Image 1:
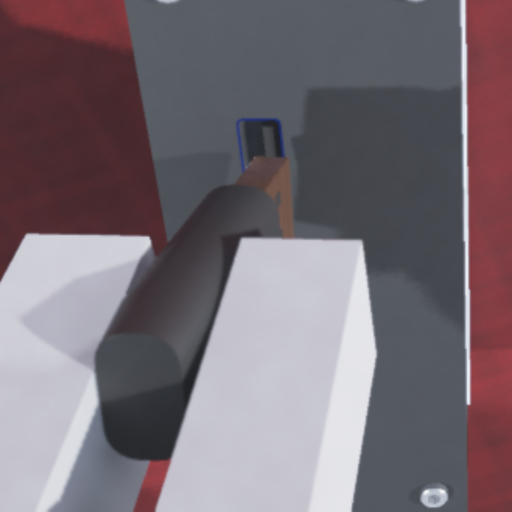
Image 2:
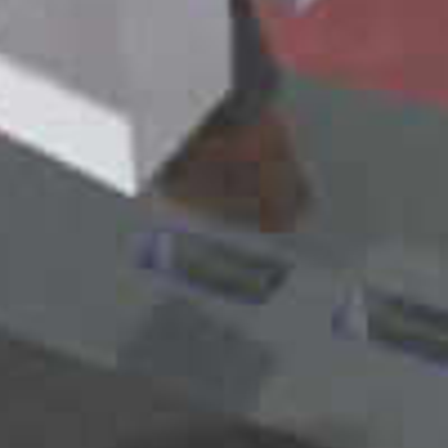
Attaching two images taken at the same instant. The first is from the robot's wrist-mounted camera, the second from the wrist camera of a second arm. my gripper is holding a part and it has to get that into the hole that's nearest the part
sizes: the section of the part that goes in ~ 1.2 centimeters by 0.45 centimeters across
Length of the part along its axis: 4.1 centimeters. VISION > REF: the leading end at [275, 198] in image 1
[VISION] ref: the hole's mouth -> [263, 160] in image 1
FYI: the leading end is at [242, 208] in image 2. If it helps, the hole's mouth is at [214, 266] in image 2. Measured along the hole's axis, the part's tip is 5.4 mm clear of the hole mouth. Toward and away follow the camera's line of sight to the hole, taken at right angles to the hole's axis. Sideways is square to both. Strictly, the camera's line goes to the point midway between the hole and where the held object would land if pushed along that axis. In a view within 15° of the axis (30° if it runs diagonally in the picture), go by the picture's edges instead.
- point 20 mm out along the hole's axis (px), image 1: [232, 254]
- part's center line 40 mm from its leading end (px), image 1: [145, 392]
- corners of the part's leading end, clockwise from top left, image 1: [254, 155], [289, 156], [294, 239], [260, 238]
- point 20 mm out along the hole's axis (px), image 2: [173, 71]
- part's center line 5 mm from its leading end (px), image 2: [221, 163]
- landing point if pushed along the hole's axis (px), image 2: [252, 257]
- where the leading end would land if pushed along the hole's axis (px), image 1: [281, 175]
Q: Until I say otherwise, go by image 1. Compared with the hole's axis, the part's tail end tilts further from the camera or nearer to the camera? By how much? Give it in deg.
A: nearer, 6.1°
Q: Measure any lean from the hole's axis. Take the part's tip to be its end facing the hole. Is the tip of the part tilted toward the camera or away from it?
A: away
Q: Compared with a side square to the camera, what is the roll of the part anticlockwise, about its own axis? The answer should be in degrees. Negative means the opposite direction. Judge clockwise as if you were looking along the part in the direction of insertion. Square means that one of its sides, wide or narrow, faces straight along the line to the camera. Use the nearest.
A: 32.9
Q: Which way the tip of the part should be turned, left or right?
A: It should be turned to the left.
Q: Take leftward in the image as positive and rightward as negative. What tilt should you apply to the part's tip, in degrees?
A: 9.3°
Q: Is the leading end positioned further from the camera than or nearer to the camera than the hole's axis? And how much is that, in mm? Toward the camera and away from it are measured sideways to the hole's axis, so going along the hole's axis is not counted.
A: further, 2 mm
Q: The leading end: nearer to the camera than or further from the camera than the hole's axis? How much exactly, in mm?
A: further, 2 mm
